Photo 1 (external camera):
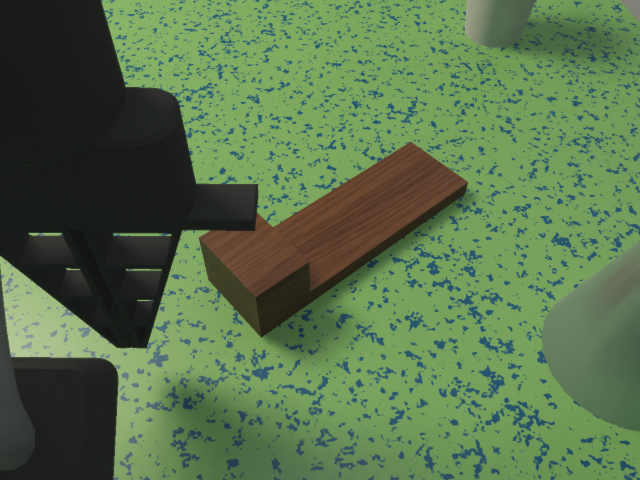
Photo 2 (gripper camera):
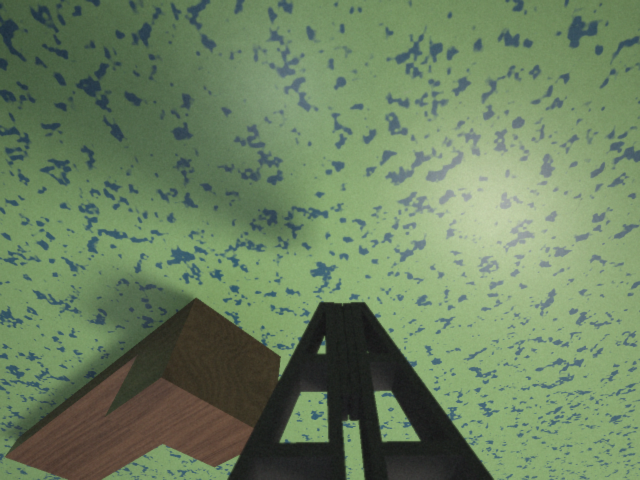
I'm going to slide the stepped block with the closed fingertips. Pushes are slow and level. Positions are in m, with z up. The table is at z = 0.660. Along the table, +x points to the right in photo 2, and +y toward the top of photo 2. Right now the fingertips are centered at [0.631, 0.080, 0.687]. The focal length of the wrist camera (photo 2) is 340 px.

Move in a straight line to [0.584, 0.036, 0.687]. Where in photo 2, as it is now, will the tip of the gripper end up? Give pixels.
[209, 403]

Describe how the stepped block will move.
It slides along with almost no turn.

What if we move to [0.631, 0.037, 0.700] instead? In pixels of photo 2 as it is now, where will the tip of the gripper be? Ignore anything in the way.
[339, 435]

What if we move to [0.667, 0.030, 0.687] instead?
[432, 409]

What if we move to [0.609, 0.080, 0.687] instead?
[268, 316]

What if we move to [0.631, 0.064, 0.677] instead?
[338, 328]

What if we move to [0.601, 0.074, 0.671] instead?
[253, 295]

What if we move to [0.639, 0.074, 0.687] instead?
[367, 328]
